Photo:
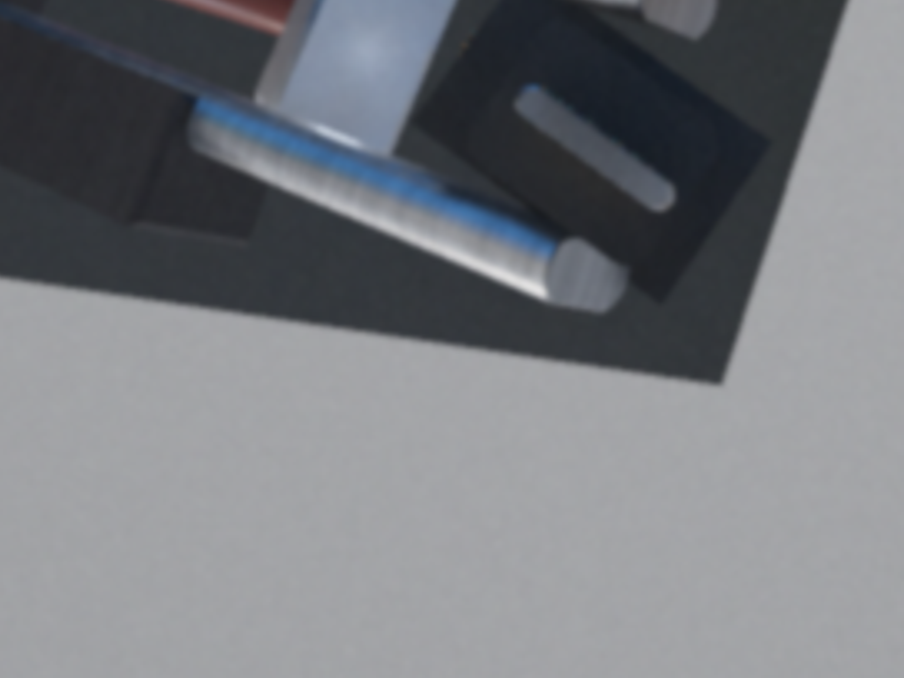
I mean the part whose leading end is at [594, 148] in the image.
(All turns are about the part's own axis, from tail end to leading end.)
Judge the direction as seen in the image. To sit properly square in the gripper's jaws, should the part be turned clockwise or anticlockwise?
Anticlockwise
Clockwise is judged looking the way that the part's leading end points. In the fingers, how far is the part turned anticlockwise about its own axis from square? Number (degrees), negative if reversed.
17
